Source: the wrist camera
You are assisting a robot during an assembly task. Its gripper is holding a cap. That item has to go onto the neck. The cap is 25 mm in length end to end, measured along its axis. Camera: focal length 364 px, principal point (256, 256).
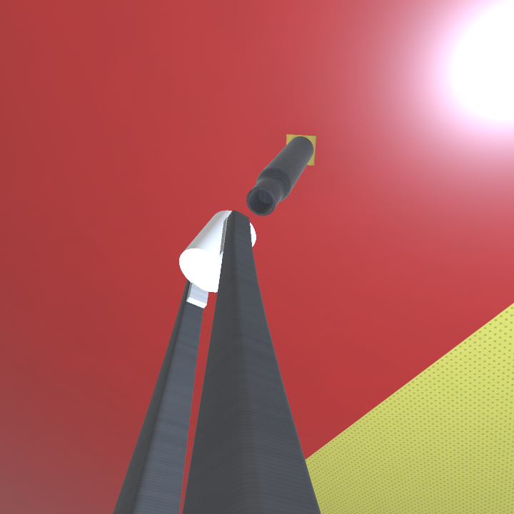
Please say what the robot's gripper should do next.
Tilt the cap's back end 5.3 deg to the right and 9.9 deg toward the top of the picture, pivoting on its leading end. Shift the cap 1.4 mm to the right and 0.8 mm toward the bottom of the picture. Then slide it straight on.
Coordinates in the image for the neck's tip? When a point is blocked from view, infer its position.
(260, 201)
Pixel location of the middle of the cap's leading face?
(233, 231)
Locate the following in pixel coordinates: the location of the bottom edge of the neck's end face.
(260, 216)
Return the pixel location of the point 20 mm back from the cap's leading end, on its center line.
(210, 262)
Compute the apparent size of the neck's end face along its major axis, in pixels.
31 px
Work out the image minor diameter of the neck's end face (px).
27 px
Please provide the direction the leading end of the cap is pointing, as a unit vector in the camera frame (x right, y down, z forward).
[0.36, -0.60, 0.71]
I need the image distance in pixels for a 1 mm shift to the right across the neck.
2.0
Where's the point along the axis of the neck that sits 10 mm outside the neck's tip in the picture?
(254, 209)
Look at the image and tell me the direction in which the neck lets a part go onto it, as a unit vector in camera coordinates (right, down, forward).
[0.28, -0.48, 0.83]
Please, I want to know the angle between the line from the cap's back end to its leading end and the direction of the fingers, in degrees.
21.0 deg
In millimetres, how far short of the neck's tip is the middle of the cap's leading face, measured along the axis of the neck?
35.4 mm
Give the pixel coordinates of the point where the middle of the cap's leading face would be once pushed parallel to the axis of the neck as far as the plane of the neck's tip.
(257, 200)
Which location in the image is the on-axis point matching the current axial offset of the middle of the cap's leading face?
(236, 233)
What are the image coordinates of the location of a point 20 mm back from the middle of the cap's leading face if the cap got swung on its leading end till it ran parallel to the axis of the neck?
(214, 255)
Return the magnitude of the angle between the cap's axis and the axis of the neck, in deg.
11.3 deg
